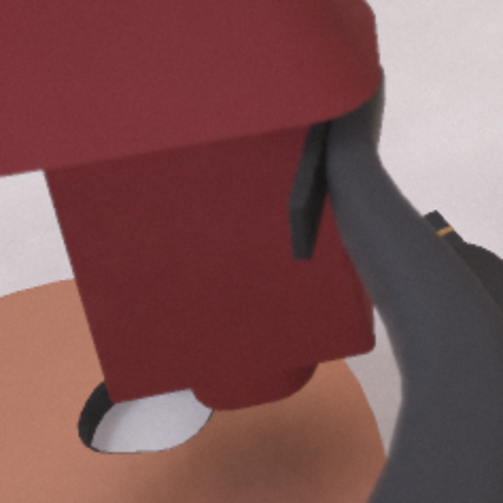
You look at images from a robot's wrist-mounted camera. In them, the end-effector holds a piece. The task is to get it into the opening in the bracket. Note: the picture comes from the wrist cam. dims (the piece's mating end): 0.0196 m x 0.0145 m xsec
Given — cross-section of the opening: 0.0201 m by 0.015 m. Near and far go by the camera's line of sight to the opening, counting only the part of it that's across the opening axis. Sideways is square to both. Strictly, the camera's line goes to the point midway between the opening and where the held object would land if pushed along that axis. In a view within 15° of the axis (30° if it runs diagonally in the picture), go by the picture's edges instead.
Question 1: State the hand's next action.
Swing the piece's back end 3 deg to the right, pivoting on its tip. Turn it 8 deg clockwise, as seen from its back end. Move the piece 16 mm to the left and 11 mm away from the viewer. Then push it straight in.
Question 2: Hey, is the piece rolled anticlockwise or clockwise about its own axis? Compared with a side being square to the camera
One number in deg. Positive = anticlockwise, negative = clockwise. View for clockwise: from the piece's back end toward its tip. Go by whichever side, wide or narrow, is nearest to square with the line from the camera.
-17
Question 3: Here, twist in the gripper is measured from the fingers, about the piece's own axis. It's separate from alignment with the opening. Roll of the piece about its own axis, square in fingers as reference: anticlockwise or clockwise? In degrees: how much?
8 deg anticlockwise
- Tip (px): (258,367)
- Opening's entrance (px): (150,404)
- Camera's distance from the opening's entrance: 15.8 cm
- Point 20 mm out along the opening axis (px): (125,309)
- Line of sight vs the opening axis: 44 deg
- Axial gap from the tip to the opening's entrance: 10 mm
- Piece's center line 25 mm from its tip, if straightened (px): (233,237)
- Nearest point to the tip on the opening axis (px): (138,359)
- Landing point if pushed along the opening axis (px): (266,412)
